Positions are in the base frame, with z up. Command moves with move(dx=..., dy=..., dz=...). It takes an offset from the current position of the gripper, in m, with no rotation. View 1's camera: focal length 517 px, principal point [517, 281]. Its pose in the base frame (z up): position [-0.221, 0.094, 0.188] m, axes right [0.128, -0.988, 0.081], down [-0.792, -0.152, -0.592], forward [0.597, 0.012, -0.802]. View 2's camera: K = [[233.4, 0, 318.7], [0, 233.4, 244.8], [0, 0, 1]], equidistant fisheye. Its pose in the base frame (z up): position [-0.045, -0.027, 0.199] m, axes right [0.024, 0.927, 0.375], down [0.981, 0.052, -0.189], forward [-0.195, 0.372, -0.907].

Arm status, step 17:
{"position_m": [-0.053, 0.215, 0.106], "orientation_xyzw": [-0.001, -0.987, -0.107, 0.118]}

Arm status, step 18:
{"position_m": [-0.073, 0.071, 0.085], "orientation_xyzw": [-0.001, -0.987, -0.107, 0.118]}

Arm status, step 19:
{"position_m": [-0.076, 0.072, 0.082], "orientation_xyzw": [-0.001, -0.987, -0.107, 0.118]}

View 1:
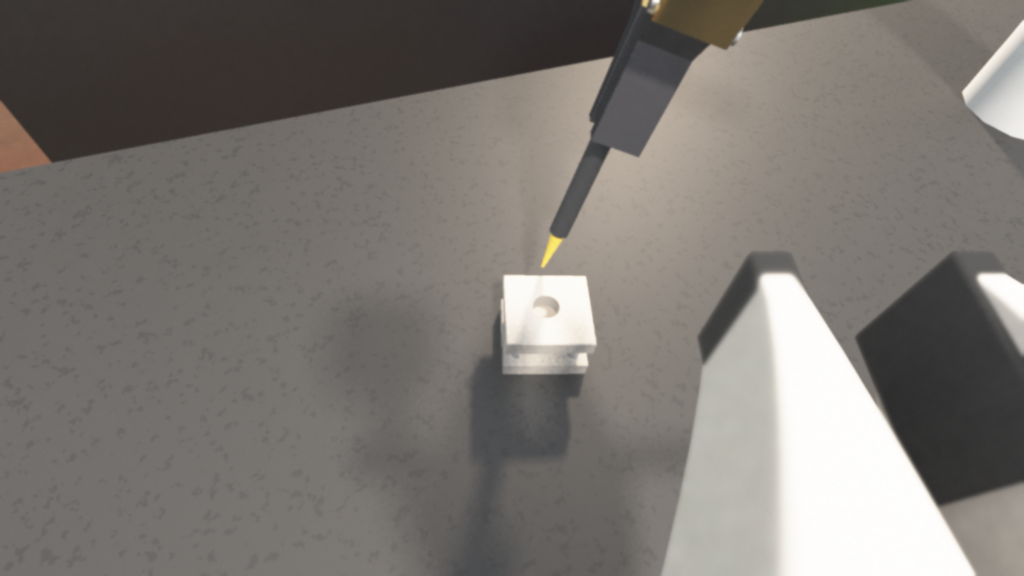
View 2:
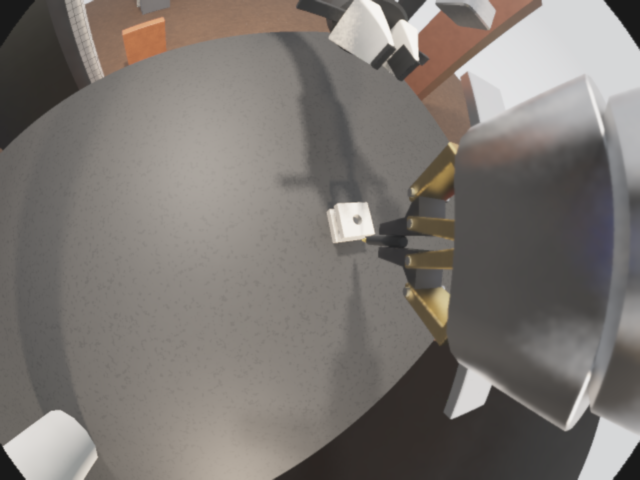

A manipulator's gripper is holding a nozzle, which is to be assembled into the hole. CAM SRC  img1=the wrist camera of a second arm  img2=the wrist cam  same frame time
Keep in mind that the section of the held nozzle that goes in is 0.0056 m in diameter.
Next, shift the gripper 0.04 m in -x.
move(dx=-0.040, dy=0.000, dz=0.000)

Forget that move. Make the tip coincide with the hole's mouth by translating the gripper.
move(dx=-0.019, dy=-0.004, dz=0.000)
